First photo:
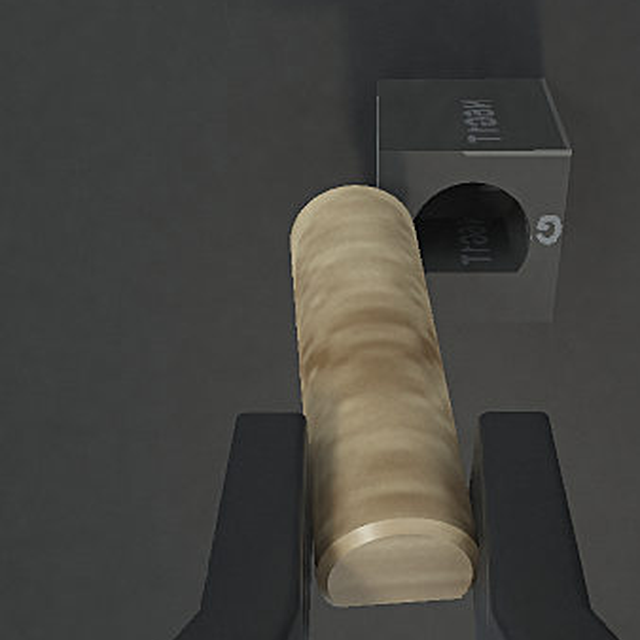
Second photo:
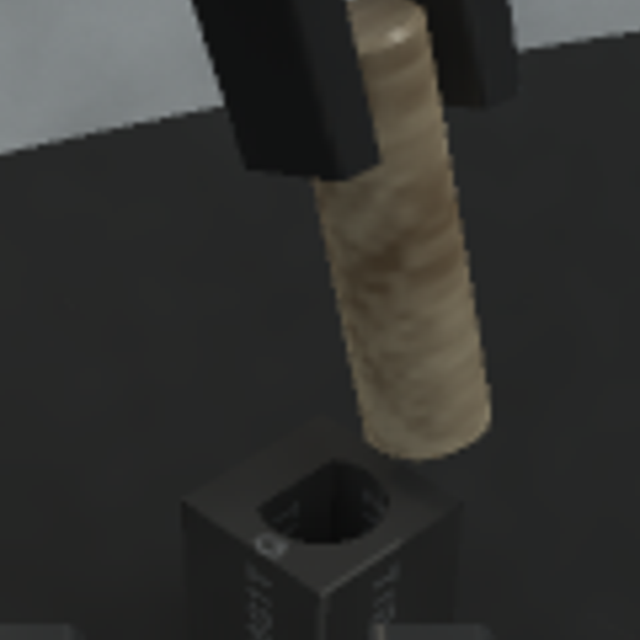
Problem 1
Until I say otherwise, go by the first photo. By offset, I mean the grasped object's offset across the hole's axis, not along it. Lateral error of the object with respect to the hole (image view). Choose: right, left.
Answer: Left
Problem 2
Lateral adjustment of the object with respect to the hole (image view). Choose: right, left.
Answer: Right
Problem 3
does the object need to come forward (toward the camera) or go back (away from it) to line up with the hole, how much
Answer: back, 5 mm
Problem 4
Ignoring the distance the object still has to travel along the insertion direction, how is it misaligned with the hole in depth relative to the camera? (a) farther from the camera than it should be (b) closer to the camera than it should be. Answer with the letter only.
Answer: b
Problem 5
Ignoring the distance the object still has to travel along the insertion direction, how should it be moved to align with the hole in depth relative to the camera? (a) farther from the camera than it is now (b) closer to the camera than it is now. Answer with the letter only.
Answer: a
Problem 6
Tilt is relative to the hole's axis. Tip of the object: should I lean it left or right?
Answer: Right.
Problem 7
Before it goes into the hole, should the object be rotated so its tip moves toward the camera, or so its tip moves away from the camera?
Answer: It should be rotated so its tip moves away from the camera.
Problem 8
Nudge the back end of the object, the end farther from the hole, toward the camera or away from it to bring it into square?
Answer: Toward the camera
